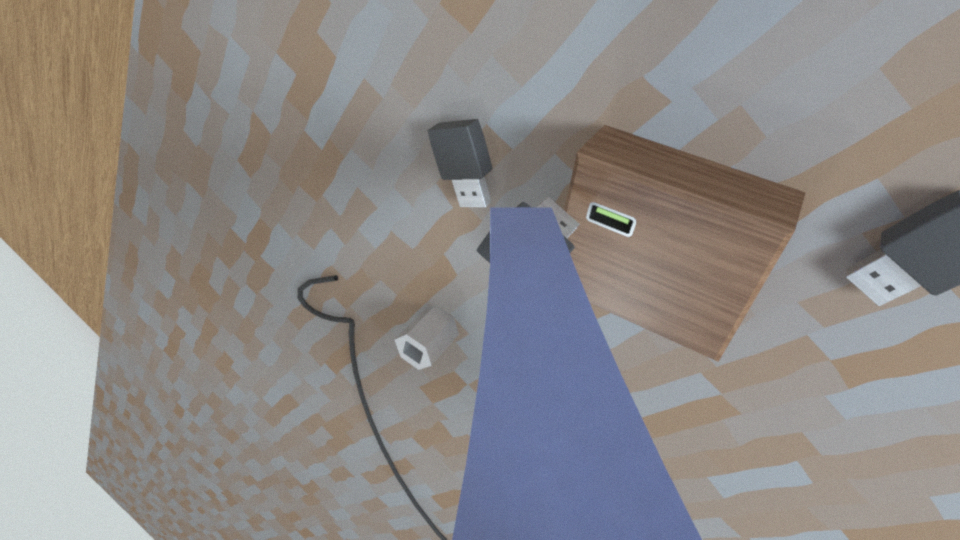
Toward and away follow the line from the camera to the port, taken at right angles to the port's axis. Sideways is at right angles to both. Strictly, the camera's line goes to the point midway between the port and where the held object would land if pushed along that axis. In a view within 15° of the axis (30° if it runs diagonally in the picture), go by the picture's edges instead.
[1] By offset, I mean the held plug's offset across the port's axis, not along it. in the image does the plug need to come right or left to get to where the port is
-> right
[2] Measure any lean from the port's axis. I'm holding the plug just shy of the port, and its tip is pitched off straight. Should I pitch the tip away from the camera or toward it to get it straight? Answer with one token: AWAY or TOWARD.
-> TOWARD
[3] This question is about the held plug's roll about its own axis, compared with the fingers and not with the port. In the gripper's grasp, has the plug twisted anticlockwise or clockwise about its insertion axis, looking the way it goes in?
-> Clockwise
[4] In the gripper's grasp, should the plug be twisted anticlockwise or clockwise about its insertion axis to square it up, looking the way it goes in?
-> Anticlockwise
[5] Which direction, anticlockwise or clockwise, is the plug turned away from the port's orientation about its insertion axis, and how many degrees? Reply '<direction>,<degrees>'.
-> clockwise,22
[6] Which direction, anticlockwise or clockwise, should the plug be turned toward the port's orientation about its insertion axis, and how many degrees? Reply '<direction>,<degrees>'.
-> anticlockwise,22
